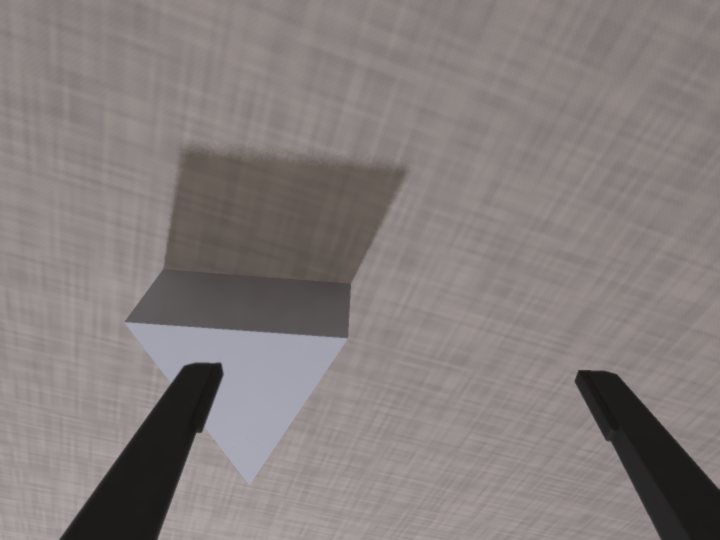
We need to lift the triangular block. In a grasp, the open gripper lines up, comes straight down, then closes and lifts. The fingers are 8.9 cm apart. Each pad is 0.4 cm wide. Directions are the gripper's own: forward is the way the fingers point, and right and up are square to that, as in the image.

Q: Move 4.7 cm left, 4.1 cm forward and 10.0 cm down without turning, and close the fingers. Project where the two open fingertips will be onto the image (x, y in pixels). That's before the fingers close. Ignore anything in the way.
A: (175, 464) and (374, 468)

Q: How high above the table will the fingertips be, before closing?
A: 1.6 cm

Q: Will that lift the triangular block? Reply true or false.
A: false
